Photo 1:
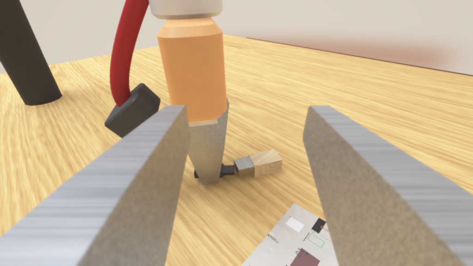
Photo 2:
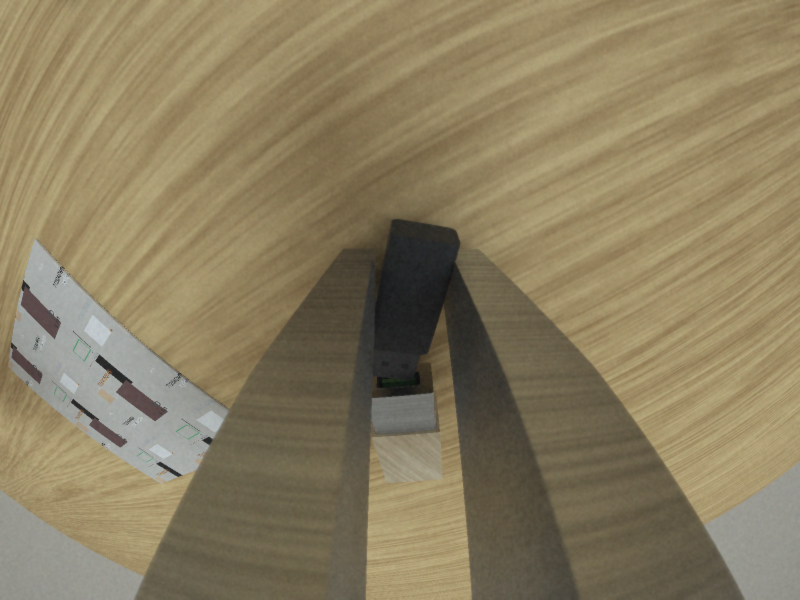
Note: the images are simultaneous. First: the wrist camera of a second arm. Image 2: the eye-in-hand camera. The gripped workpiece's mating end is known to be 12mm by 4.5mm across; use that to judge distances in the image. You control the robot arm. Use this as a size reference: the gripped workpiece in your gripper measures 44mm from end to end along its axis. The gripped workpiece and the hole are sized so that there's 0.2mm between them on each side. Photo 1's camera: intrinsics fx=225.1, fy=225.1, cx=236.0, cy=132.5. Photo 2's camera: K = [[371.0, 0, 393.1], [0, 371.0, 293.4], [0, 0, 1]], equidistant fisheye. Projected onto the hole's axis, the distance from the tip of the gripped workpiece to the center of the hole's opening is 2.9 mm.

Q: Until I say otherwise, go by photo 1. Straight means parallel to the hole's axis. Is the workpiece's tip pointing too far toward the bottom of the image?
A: Yes
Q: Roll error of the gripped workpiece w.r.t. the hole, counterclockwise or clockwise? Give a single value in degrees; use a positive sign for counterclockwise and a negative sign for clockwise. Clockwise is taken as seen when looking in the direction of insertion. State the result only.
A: 0
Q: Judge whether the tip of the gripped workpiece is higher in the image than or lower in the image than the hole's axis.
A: Lower
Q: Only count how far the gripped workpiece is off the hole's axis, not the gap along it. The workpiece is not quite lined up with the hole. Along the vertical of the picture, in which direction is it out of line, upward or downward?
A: Downward
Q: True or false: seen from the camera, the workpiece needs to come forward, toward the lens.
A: False
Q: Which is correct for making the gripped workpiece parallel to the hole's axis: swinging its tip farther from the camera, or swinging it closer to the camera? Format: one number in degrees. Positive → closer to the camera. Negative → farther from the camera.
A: -13
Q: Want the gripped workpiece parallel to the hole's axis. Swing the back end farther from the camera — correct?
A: No
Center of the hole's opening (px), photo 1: (236, 168)
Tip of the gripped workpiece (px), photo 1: (234, 169)
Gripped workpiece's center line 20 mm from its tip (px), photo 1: (216, 170)
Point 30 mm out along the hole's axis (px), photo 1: (210, 174)
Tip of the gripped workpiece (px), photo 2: (391, 373)
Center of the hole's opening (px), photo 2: (398, 380)
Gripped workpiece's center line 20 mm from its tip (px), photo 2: (404, 318)
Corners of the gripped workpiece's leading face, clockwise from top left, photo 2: (370, 364), (412, 369), (412, 381), (370, 376)
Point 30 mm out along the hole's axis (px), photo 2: (383, 294)
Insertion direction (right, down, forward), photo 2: [0.13, 0.81, 0.57]
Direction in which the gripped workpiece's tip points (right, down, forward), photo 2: [-0.17, 0.81, 0.56]
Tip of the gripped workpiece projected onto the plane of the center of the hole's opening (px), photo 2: (393, 379)
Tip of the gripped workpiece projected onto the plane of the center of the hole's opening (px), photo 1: (236, 169)
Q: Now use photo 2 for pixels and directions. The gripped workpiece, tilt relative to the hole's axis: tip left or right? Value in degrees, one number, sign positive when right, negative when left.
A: -17
